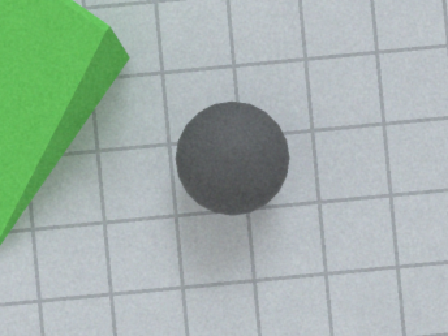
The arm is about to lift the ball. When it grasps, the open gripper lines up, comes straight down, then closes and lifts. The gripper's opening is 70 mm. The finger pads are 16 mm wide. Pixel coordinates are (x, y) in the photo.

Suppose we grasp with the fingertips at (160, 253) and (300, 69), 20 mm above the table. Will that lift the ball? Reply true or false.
true
